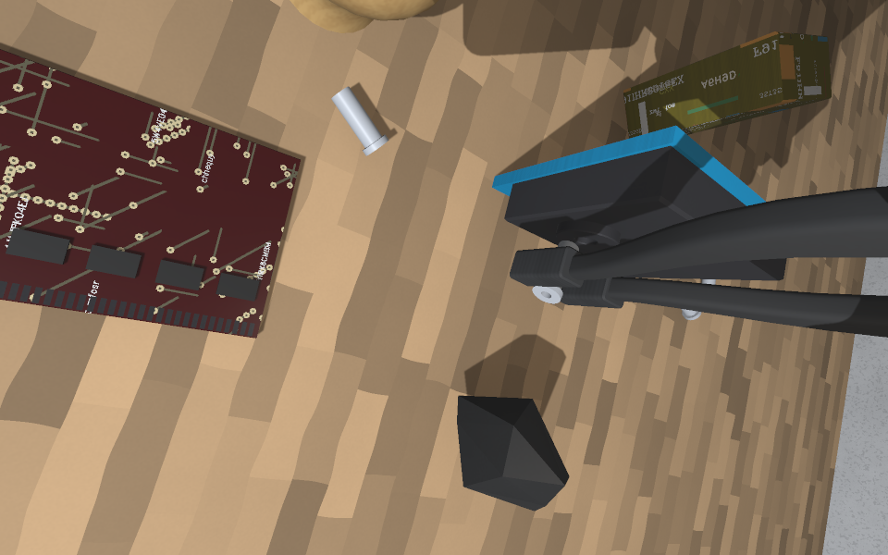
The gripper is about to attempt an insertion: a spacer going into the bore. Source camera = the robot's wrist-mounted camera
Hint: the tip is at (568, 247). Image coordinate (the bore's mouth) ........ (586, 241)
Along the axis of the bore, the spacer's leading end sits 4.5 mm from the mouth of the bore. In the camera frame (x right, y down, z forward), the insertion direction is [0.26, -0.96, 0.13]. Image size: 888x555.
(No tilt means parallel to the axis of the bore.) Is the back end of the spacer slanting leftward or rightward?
It slants leftward.
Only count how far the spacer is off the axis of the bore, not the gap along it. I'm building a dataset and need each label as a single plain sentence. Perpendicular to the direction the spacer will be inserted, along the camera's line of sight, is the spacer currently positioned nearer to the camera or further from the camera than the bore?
It is positioned nearer to the camera.
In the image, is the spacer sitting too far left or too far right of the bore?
Left
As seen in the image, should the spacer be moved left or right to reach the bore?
Right
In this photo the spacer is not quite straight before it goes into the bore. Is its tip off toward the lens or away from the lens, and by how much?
Away from the lens, 21°
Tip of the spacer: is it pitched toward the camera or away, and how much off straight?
Away, 21°
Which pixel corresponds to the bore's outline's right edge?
(597, 243)
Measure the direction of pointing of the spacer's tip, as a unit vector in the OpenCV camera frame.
[0.48, -0.77, 0.41]
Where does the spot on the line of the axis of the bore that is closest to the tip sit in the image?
(583, 254)
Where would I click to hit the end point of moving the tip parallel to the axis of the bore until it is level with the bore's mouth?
(571, 233)
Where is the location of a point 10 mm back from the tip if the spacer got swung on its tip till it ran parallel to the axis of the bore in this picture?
(561, 277)
